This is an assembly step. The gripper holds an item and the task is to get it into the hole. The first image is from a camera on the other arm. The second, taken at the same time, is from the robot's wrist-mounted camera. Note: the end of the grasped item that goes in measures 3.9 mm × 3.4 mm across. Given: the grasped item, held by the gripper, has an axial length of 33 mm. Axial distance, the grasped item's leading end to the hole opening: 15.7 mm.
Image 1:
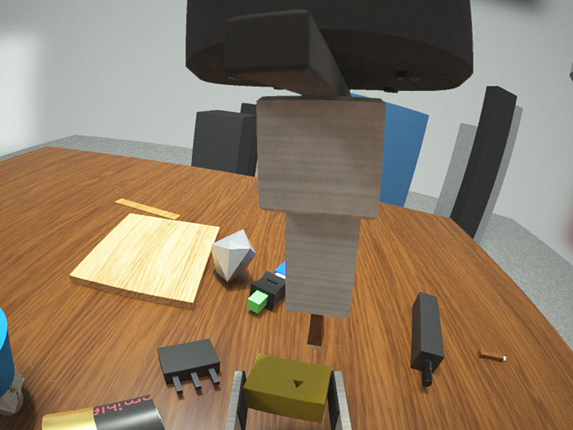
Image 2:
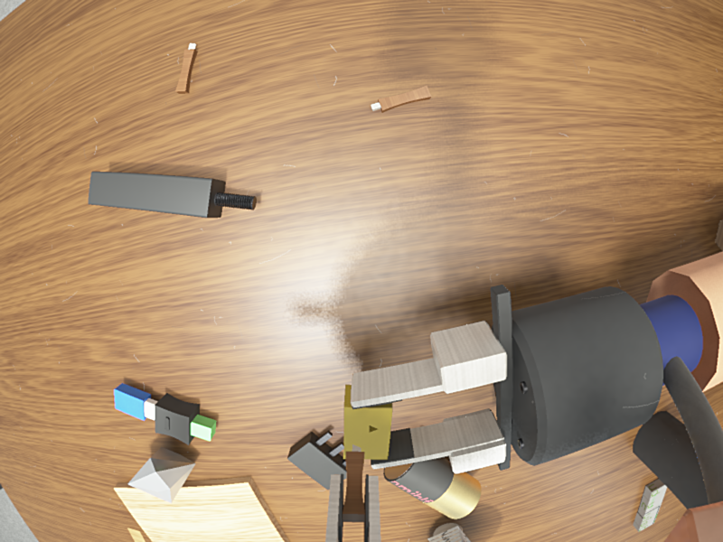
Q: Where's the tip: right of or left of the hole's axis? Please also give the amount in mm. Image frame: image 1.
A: 5.8 mm right

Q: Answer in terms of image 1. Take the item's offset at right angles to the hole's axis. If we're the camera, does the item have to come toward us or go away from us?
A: toward us

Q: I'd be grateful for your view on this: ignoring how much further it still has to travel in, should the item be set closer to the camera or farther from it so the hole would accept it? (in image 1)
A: closer
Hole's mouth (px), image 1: (297, 383)
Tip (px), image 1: (315, 347)
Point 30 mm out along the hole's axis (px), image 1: (299, 330)
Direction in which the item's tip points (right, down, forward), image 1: [0.00, 0.93, 0.36]
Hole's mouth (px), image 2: (372, 429)
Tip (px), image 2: (355, 447)
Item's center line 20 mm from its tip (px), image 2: (354, 487)
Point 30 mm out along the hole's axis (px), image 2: (373, 483)
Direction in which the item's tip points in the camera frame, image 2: [0.00, -0.34, 0.94]
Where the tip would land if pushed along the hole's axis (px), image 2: (355, 420)
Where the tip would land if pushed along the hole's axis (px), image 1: (312, 372)

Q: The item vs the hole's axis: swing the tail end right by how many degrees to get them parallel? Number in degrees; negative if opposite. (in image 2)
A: 0
